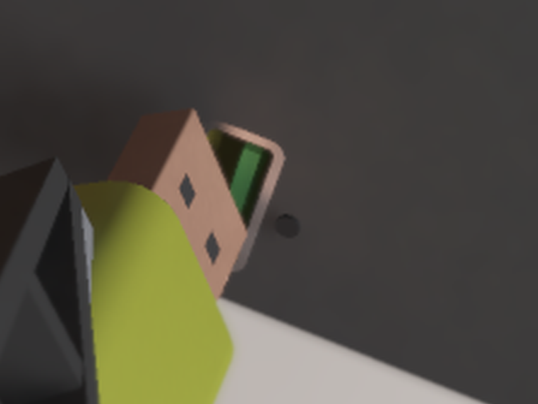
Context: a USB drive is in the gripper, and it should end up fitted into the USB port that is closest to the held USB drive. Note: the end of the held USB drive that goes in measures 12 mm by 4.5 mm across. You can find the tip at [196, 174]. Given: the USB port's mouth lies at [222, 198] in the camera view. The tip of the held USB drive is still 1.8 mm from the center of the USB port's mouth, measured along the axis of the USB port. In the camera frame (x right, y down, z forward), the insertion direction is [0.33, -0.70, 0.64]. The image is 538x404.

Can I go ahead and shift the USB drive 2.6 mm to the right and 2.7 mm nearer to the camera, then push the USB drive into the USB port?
No. That move goes the wrong way. Roll the USB drive 35° clockwise, as seen from its back end. Move the USB drive 2.6 mm to the right and 2.7 mm further from the camera. Then slide it straight in.
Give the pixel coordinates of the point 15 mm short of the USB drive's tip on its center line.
[131, 307]
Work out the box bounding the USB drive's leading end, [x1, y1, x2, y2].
[140, 105, 249, 238]
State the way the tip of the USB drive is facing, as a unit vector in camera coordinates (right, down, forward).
[0.33, -0.70, 0.64]
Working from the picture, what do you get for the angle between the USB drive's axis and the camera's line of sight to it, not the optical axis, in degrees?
43
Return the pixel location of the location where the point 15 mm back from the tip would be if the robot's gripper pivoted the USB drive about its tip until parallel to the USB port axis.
[131, 307]
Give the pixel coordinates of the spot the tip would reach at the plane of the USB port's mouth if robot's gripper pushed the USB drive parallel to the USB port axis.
[203, 160]
